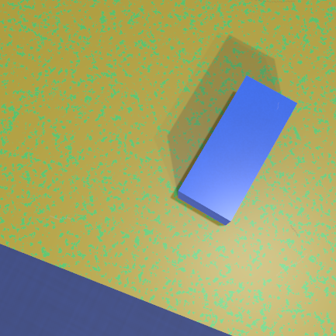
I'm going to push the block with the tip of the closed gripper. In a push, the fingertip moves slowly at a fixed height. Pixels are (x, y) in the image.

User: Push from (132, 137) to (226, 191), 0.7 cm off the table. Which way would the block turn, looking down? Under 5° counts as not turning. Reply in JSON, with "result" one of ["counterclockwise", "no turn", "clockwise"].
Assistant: {"result": "counterclockwise"}
